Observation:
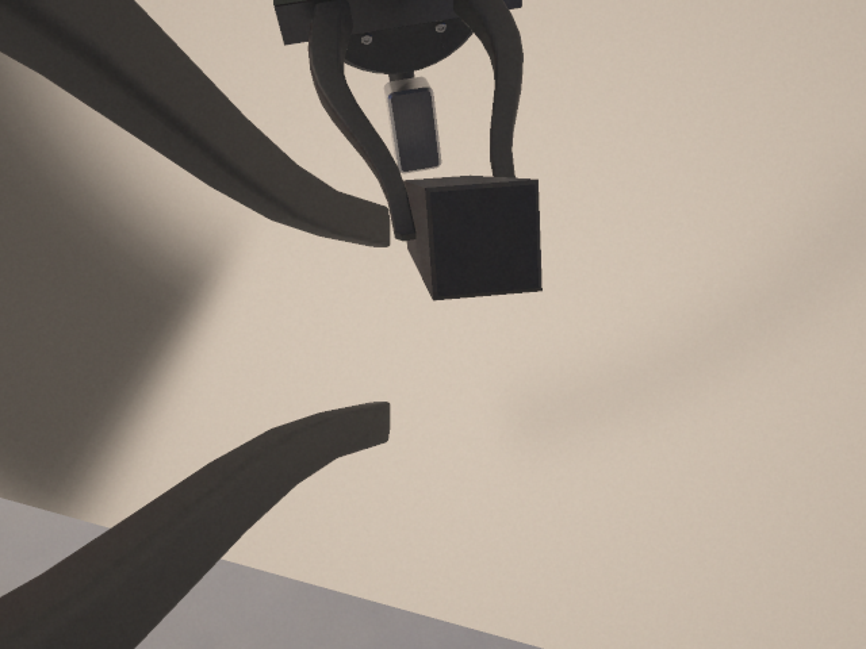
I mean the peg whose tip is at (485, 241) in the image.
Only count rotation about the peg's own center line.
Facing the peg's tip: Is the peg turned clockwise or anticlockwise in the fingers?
Clockwise
